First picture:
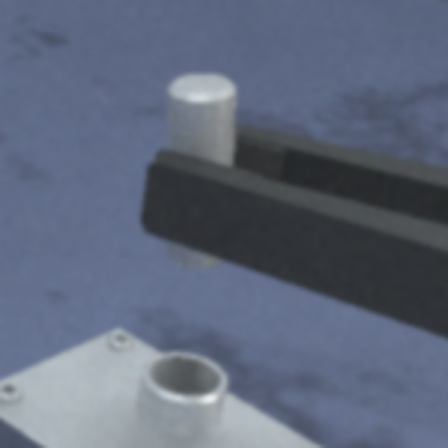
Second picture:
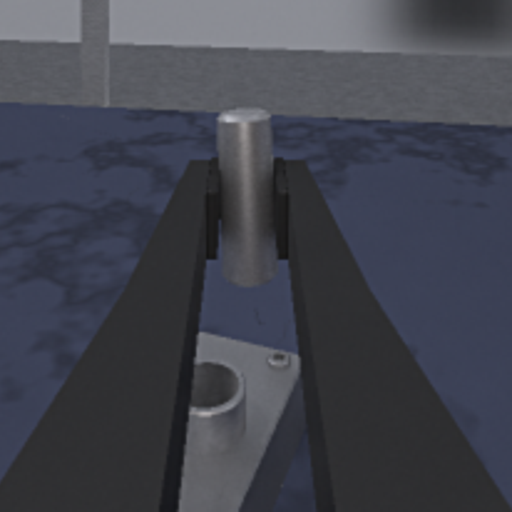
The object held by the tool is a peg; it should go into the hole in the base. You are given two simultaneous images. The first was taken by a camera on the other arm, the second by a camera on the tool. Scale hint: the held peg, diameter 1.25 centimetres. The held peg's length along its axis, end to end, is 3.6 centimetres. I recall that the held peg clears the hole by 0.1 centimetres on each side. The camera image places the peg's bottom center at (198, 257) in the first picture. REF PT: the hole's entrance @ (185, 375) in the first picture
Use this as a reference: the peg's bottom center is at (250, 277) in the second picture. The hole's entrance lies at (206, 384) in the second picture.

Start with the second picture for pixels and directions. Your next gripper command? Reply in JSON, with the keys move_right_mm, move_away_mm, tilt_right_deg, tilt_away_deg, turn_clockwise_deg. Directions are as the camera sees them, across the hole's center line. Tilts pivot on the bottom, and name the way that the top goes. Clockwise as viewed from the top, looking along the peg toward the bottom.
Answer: {"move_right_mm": -9.8, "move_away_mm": -3.9, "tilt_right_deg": 2, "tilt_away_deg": -8, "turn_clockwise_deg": 0}
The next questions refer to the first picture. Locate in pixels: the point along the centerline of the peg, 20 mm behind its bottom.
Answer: (200, 163)
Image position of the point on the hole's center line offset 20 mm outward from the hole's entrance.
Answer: (200, 288)
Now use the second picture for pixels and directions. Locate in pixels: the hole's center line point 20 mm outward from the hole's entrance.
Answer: (206, 292)
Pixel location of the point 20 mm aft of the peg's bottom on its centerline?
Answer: (246, 184)
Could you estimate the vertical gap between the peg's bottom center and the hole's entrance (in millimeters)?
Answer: 21.2
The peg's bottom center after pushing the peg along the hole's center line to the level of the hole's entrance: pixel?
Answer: (250, 371)
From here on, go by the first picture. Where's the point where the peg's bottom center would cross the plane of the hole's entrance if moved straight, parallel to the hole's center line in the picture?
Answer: (182, 347)
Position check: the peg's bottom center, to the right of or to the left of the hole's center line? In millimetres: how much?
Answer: 1.5 mm left
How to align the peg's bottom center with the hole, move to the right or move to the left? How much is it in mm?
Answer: 1.5 mm right
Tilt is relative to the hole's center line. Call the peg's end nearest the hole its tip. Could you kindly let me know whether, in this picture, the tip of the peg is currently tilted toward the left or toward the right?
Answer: The tip is tilted toward the right.
